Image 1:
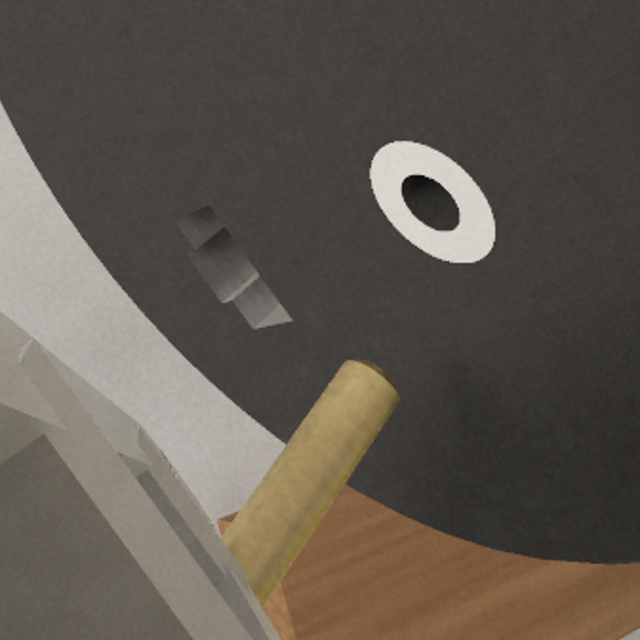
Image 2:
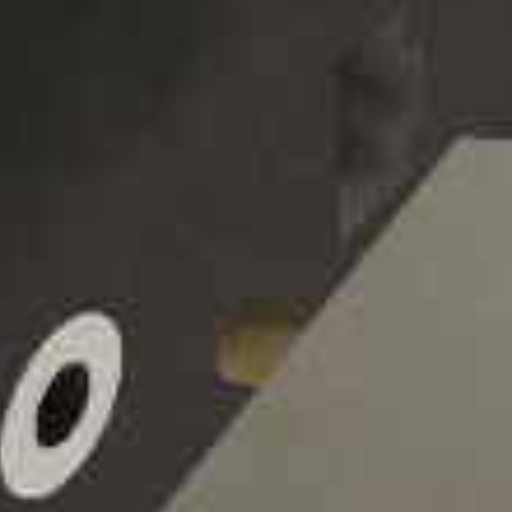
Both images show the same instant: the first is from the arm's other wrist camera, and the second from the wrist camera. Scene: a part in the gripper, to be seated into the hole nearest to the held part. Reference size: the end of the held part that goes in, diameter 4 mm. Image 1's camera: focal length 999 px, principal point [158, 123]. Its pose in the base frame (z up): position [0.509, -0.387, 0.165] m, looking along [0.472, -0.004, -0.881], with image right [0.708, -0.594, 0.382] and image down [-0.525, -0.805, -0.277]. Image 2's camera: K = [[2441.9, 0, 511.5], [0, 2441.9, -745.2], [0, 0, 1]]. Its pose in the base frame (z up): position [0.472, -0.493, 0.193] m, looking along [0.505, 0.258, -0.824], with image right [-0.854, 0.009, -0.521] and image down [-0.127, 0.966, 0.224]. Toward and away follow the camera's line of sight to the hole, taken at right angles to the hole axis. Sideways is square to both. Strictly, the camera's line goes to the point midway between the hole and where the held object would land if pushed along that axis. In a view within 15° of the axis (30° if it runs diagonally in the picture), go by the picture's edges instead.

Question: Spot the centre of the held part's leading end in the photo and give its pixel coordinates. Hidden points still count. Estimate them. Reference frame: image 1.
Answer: [376, 374]
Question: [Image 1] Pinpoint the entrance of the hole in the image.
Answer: [430, 203]
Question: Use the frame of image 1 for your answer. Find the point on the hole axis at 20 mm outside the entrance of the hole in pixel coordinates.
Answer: [217, 405]
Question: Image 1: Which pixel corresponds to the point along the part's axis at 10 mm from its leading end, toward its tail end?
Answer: [285, 507]
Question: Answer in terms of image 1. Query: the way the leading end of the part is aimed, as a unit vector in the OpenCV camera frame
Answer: [0.62, -0.68, 0.40]
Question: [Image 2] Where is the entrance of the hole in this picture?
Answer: [62, 404]
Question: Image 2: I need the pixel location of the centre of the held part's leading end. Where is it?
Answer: [229, 336]
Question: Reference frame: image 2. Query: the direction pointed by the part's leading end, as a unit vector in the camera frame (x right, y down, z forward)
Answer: [-0.87, 0.06, 0.48]
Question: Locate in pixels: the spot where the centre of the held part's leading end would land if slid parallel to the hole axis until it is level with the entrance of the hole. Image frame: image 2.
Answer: [90, 273]
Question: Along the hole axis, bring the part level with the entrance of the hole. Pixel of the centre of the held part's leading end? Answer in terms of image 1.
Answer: [460, 286]
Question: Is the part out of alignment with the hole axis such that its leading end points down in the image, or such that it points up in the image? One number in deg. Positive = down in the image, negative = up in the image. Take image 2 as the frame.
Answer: 10
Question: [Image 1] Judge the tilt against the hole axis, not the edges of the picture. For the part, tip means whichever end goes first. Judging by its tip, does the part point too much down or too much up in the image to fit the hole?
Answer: up
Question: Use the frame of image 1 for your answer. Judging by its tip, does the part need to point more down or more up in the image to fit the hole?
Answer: down
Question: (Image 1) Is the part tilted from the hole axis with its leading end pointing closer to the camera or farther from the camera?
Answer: closer
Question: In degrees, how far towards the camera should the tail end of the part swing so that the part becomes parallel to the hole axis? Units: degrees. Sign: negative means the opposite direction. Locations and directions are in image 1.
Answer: 7
